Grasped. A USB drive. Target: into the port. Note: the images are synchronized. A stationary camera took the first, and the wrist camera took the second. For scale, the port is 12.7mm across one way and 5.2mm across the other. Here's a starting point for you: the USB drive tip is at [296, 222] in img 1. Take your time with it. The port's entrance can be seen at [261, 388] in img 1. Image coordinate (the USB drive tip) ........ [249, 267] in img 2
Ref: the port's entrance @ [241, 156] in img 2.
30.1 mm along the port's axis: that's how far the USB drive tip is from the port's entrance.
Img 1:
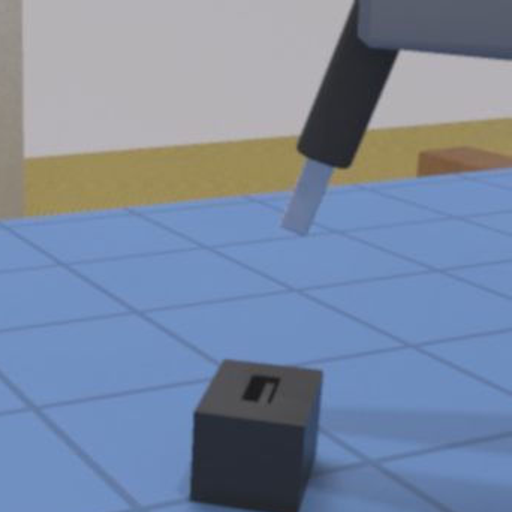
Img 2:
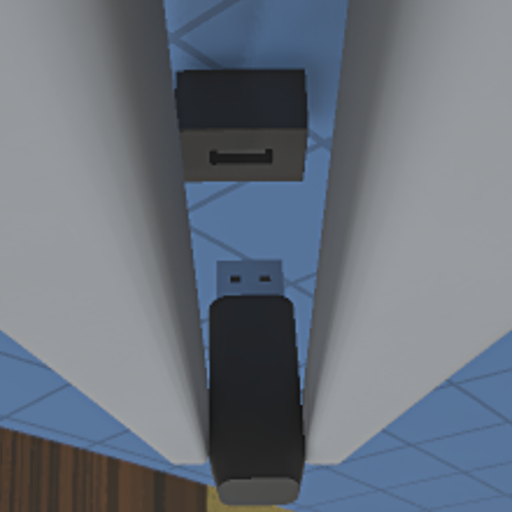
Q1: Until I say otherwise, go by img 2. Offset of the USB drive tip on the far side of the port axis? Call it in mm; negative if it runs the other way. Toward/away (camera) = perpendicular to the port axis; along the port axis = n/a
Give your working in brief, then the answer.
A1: Img 2: tip at [249, 267], port at [241, 156]
Img 1: tip at [296, 222], port at [261, 388]
Let g be the gap along the axis, d the offset away from img 2's camera, and s the offset to the right in img 2
s ≈ 1.1 mm
In img 2 it looks 21.2 mm out along the axis: 0.79 g + 0.62 d = 21.2
In img 1 it looks 3.8 mm across the axis (right is positive): -0.99 d - 0.12 s = 3.8
Solving: g = 30.0 mm, d = -4.0 mm
Answer: -4.0
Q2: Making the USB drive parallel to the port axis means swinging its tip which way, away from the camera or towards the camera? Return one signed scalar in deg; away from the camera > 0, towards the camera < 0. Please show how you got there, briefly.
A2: If it were straight, the USB drive would be seen about 59° from end-on
It's seen about 41° from end-on
Its tail end leans 59 - 41 = 18° towards the camera, so its tip points away from the camera
Answer: -18
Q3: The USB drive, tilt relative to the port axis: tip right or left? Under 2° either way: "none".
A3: none
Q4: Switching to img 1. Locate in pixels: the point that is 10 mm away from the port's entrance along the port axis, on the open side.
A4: [265, 334]
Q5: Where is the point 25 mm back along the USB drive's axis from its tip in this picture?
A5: [357, 74]
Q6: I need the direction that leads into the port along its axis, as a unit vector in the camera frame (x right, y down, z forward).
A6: [0.01, 0.94, 0.35]
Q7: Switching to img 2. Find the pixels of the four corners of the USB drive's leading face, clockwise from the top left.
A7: [216, 260], [282, 258], [282, 275], [217, 277]
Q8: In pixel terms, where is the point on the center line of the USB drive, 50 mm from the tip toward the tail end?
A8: [258, 482]
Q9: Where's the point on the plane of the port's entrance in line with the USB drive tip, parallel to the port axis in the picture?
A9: [246, 144]
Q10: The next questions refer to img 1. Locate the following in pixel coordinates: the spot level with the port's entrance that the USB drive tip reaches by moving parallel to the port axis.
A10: [283, 393]
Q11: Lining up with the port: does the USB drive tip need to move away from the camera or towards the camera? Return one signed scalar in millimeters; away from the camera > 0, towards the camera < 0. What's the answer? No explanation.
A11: 1.5
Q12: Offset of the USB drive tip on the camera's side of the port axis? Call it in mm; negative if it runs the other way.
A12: 1.5
